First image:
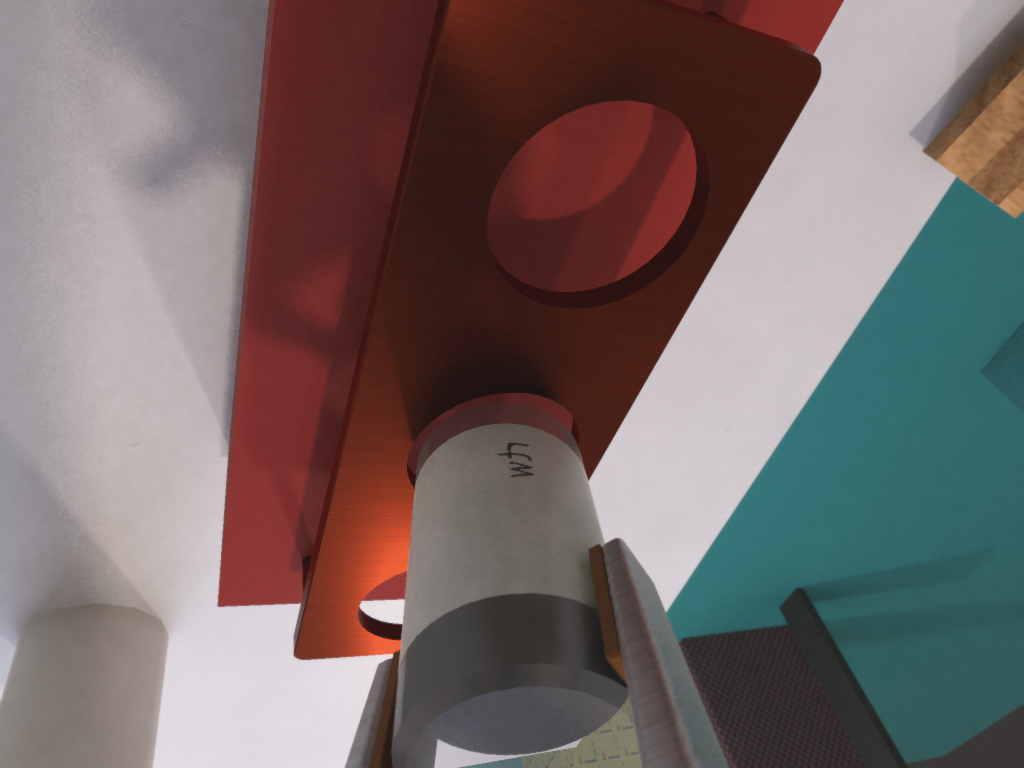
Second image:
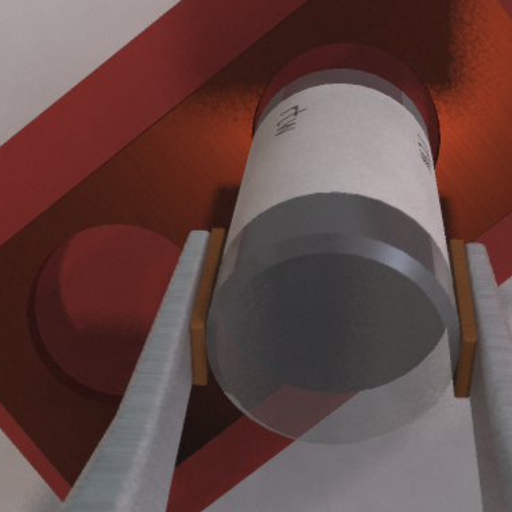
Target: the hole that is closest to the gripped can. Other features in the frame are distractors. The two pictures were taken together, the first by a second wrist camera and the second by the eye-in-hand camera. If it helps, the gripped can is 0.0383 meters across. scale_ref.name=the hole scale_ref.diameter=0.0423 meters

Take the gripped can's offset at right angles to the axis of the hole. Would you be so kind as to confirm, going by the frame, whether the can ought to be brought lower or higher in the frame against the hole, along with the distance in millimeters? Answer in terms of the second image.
Higher, 1.7 mm

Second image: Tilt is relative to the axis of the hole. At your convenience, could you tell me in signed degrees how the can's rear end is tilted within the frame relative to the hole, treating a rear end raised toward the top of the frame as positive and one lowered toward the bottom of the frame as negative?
-18°

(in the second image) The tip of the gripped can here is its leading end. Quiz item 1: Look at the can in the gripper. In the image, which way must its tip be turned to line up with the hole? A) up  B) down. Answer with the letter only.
B

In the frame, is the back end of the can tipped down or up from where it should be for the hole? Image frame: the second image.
down

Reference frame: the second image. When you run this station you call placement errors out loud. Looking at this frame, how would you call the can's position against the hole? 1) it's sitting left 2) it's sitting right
1

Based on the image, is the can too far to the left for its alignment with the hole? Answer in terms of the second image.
Yes

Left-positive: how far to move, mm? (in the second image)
-1.0 mm
